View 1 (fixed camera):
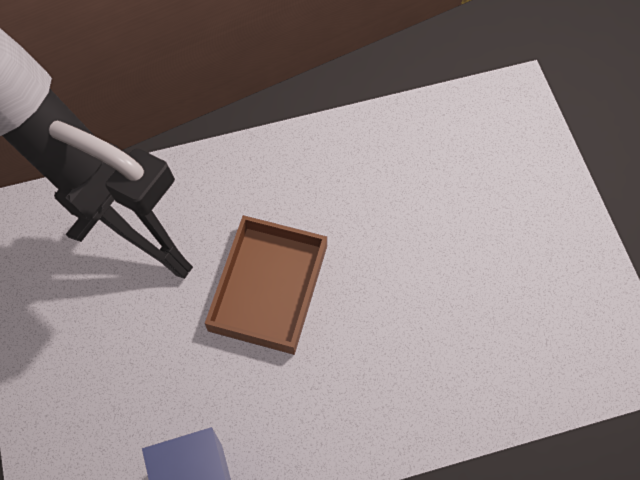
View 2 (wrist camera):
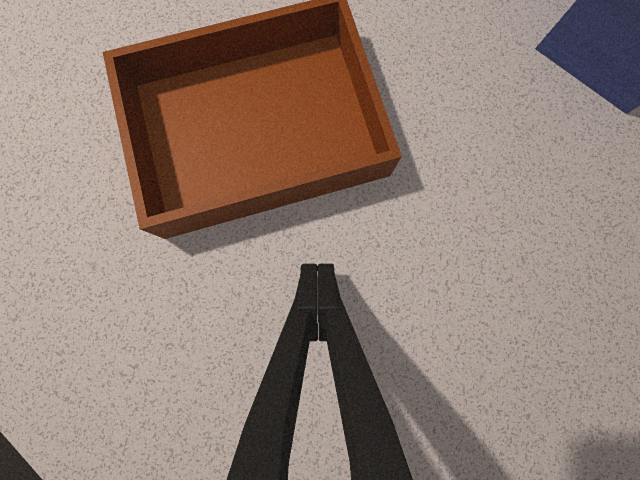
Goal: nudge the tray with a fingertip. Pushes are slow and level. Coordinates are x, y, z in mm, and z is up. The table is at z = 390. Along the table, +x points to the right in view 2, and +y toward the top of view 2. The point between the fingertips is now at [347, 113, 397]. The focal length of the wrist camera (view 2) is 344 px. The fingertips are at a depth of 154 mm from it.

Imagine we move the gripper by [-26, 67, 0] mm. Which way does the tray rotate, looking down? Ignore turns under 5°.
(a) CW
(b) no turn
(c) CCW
b

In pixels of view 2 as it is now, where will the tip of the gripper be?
[263, 137]

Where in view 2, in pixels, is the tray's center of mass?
[255, 121]

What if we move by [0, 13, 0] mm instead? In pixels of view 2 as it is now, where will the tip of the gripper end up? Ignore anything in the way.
[317, 250]

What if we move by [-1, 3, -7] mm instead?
[314, 273]

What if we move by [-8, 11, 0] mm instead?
[300, 254]

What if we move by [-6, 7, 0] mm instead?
[303, 261]

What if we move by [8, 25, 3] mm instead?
[336, 221]

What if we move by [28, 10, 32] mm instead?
[394, 246]
